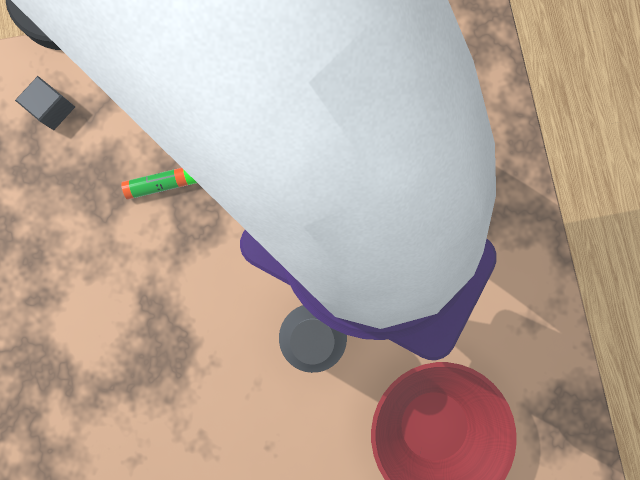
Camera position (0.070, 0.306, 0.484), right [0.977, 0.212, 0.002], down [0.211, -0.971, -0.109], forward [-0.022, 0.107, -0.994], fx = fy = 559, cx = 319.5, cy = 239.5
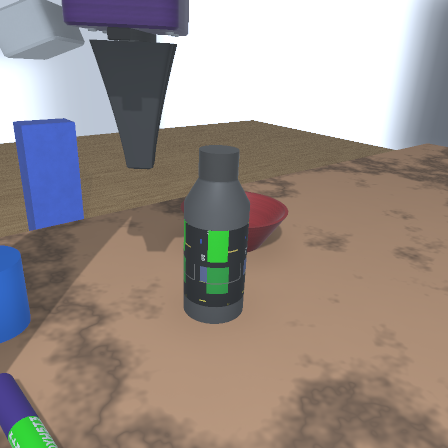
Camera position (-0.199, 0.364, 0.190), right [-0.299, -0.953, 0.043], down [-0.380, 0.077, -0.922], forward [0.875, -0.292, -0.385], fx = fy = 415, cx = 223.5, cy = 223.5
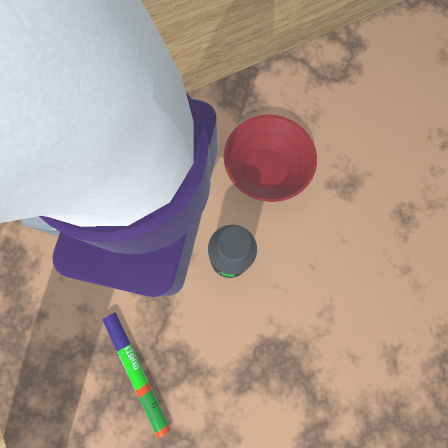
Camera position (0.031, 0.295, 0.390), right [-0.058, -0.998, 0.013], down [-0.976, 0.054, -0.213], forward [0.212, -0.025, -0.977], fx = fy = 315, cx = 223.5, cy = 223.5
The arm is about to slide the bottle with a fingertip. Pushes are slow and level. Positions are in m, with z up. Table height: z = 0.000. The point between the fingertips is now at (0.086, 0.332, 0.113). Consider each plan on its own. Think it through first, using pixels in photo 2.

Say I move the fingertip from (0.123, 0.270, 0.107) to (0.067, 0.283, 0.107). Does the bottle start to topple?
Center of mass: (215, 244)
Path: (212, 160) to (216, 180)
The push is 0.107 m up, and the edge of the base is 0.024 m past the center of mass.
Tipping takes table friction over about 0.2, and most tables have more.
Answer: Yes.

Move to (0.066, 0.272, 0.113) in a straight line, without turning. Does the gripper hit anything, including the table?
Path of the gripper's tip: (140, 166) to (232, 171)
Height above the table: 0.113 m to 0.113 m
After 0.031 m, a finger hits the bottle at (200, 148).
Answer: Yes.

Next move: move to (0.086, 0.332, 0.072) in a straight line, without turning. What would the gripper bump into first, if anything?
Path of the gripper's tip: (140, 166) to (142, 221)
Height above the table: 0.113 m to 0.072 m
Nothing is in the way.
Answer: Nothing

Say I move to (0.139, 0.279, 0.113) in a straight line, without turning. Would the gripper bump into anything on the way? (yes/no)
Path of the gripper's tip: (140, 166) to (196, 148)
Height above the table: 0.113 m to 0.113 m
Nothing is in the way.
Answer: no
